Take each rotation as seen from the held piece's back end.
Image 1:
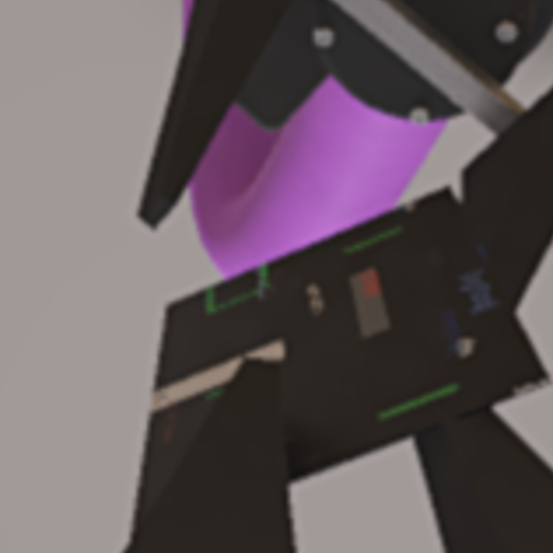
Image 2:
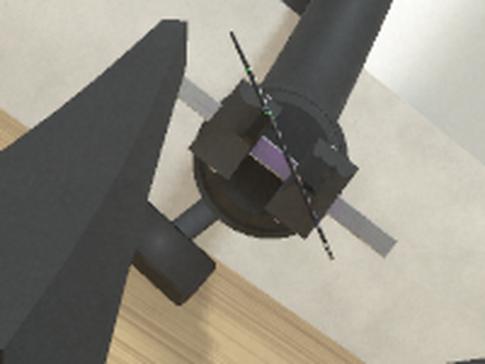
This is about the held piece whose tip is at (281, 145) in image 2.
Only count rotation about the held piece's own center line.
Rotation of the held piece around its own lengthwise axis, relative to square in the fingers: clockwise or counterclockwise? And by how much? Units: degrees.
28 degrees counterclockwise
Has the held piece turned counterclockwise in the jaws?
yes
